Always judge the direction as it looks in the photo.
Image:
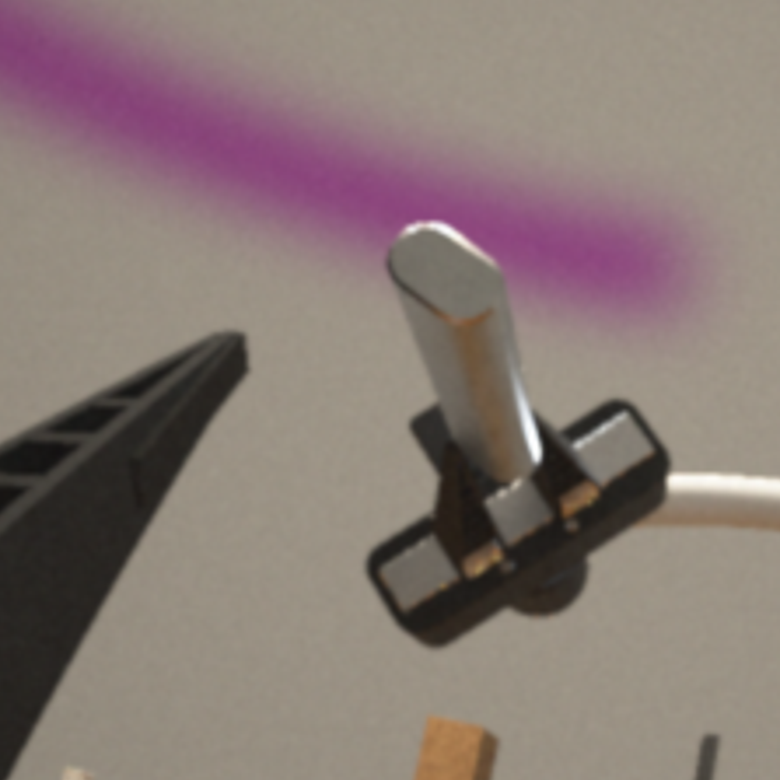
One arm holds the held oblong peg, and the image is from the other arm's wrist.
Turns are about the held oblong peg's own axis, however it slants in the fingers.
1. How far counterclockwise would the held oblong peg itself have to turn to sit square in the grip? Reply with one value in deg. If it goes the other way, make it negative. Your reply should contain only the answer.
-18
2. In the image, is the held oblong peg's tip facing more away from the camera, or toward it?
toward
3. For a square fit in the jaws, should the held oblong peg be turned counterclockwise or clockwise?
clockwise
